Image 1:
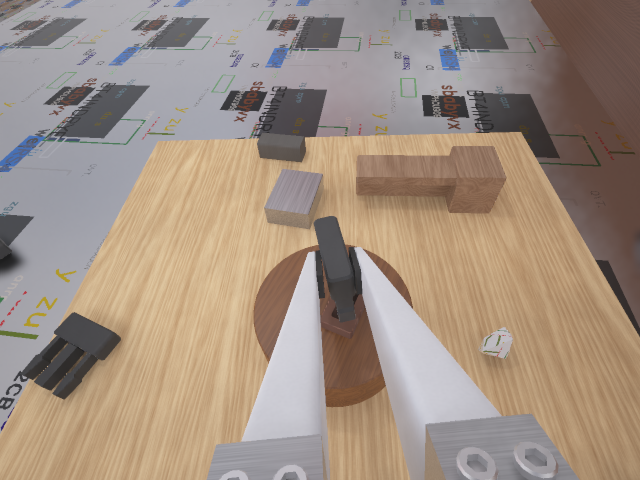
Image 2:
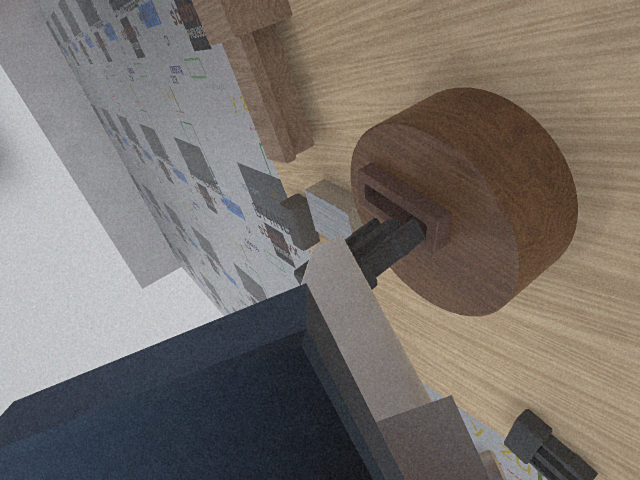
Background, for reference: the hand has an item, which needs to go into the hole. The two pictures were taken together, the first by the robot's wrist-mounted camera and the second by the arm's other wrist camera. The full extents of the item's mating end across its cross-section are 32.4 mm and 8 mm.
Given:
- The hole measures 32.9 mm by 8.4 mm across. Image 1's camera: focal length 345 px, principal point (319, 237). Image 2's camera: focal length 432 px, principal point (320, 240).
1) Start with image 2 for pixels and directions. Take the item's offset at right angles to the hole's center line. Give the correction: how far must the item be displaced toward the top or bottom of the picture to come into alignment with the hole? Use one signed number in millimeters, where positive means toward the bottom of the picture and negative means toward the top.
-6.1 mm
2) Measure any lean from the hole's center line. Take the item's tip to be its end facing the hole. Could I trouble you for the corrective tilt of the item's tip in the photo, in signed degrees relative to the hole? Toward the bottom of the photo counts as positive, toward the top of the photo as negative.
+4°
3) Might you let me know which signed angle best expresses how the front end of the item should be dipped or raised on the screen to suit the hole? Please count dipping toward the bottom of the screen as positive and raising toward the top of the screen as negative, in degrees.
+4°
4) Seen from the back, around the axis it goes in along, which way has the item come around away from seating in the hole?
Counterclockwise
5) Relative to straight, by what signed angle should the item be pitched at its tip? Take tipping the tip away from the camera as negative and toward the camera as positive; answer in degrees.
-5°
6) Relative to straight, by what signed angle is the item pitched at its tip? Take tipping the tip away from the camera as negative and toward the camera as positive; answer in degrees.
+5°
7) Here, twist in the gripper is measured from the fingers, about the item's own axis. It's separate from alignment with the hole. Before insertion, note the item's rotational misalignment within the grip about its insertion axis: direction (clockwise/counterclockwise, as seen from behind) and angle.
Counterclockwise, 6°
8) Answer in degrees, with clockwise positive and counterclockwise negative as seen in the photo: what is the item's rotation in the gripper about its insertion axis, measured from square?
-6°
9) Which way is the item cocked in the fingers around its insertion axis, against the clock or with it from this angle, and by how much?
Against the clock, 6°
